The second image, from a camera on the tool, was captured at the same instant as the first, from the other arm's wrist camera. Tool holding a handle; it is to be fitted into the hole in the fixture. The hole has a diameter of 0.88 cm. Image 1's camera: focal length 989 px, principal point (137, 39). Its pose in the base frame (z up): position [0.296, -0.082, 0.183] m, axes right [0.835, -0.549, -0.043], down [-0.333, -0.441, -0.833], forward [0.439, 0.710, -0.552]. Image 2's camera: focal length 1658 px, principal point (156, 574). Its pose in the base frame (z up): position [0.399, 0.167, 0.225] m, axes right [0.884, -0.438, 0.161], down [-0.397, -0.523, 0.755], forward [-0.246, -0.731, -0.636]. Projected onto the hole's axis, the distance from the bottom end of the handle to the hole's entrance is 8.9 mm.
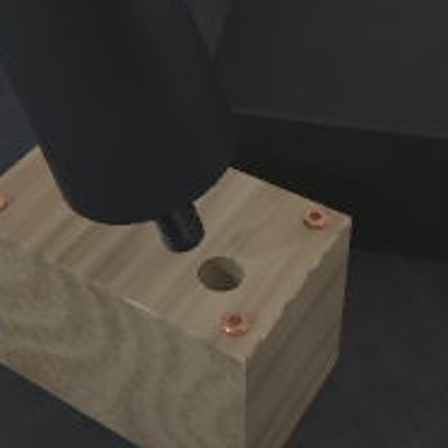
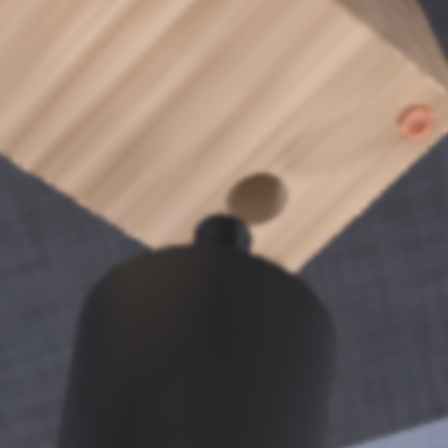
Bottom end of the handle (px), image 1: (184, 237)
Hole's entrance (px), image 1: (220, 273)
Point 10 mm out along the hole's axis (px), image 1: (221, 235)
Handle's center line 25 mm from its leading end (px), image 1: (141, 139)
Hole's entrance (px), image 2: (257, 200)
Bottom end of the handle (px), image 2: (223, 235)
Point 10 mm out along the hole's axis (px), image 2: (272, 245)
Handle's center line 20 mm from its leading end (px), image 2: (208, 336)
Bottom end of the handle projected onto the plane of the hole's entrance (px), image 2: (211, 194)
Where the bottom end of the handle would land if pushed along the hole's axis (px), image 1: (185, 271)
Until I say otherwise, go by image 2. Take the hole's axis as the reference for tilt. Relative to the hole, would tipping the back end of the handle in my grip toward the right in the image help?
Yes
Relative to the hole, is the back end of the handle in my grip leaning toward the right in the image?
No
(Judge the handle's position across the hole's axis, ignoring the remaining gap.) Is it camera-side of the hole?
Yes.
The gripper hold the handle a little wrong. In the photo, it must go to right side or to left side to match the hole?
Right side
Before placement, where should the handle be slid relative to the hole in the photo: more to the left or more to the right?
It should be slid more to the right.
